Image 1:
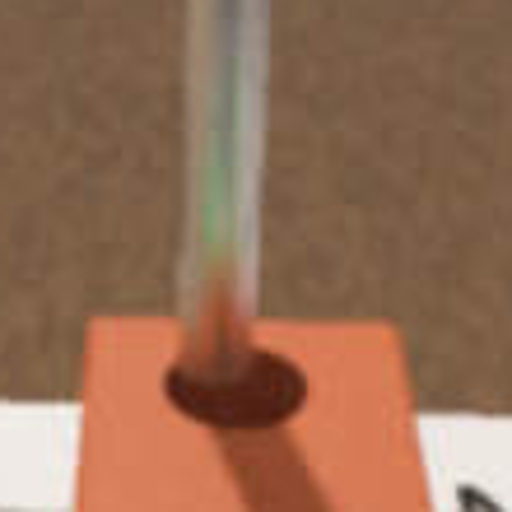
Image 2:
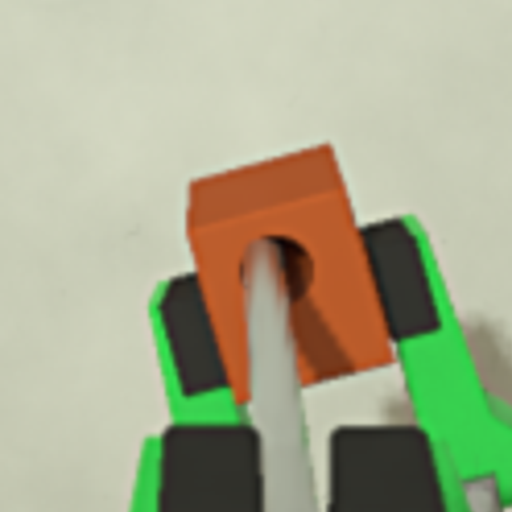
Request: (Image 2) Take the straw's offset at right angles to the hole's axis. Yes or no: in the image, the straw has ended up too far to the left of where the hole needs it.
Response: Yes
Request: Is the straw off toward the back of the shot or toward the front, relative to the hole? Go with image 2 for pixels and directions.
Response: Toward the front
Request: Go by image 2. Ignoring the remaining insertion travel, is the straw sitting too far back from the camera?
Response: No.
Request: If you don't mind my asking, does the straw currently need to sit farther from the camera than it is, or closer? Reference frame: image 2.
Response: farther
